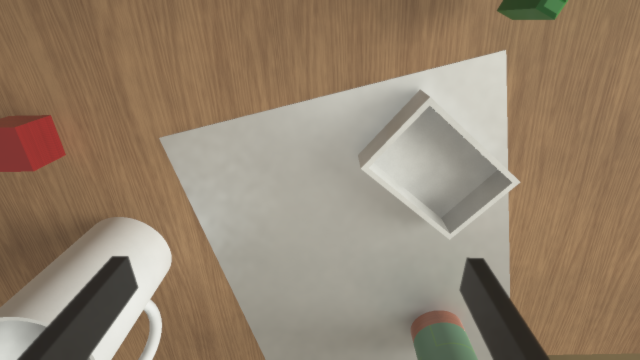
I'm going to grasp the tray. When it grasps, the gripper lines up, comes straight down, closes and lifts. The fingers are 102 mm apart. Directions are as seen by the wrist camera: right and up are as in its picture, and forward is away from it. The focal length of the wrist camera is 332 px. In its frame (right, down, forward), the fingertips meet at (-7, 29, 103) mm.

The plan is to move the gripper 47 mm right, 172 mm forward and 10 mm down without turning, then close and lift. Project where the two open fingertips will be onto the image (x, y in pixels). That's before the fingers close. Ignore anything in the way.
(306, 226) and (429, 226)

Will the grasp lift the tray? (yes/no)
no

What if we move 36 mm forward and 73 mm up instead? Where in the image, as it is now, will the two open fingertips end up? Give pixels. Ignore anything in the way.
(182, 74) and (424, 72)

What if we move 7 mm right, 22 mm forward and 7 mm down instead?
(184, 272) and (454, 273)

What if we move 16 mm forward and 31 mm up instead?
(159, 173) and (442, 172)

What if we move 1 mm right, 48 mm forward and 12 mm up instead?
(195, 216) and (420, 217)

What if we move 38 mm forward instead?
(183, 246) and (422, 247)

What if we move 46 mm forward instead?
(191, 242) and (417, 243)

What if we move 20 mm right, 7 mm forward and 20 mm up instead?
(205, 204) and (513, 205)

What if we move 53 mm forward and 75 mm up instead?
(197, 83) and (413, 81)
